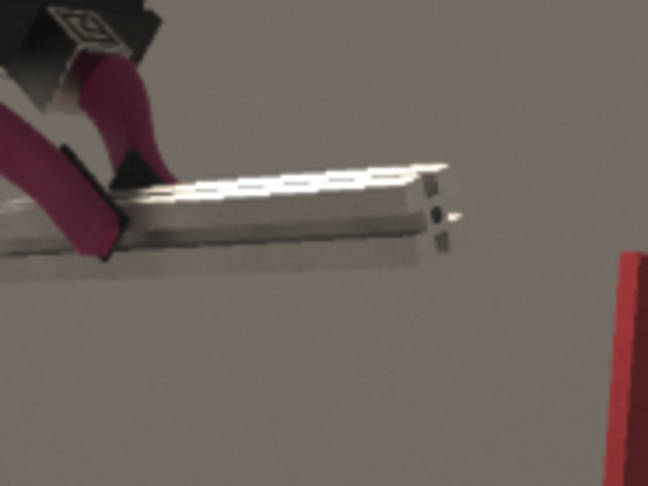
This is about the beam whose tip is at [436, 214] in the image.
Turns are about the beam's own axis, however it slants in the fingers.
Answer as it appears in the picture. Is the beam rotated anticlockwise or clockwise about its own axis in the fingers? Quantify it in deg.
Anticlockwise, 15°
